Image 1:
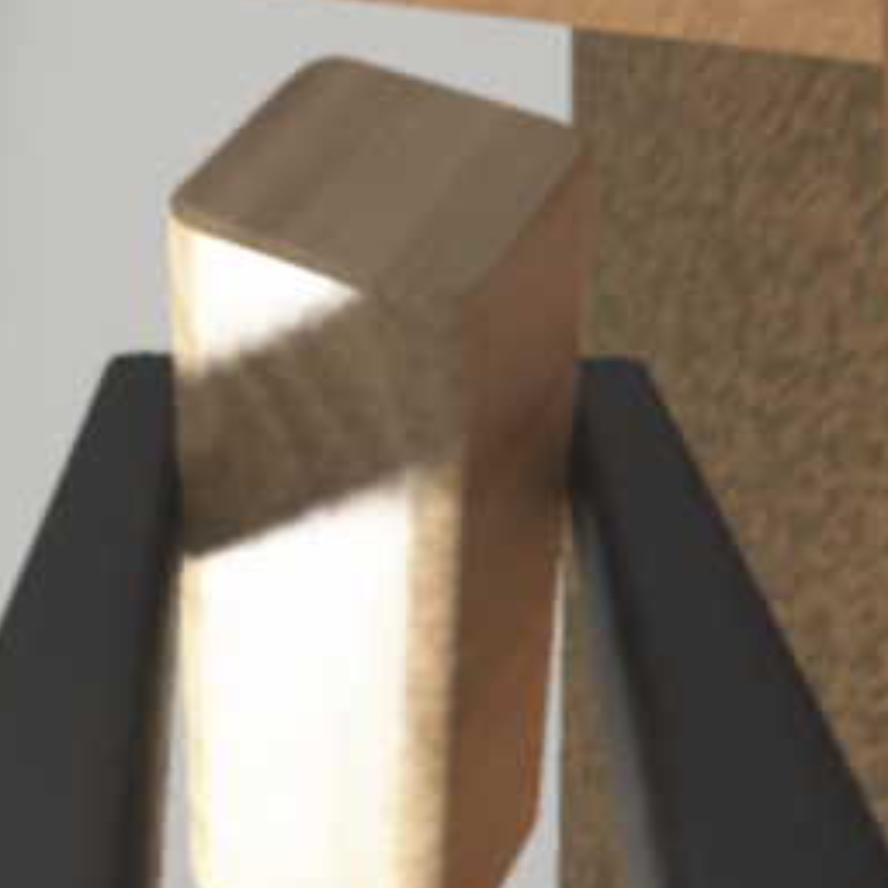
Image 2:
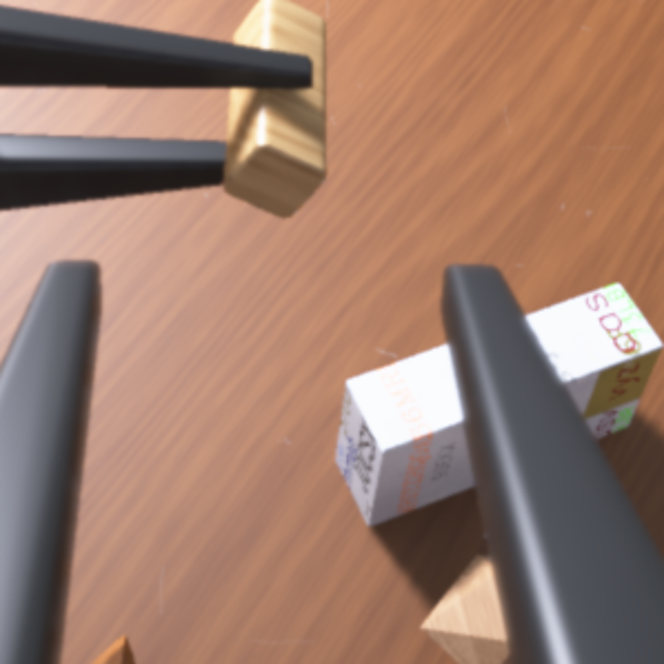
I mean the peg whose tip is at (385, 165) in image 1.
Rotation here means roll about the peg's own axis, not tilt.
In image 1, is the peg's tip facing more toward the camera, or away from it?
Toward

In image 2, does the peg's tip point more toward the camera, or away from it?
Toward

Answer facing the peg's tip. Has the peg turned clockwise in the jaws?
Yes
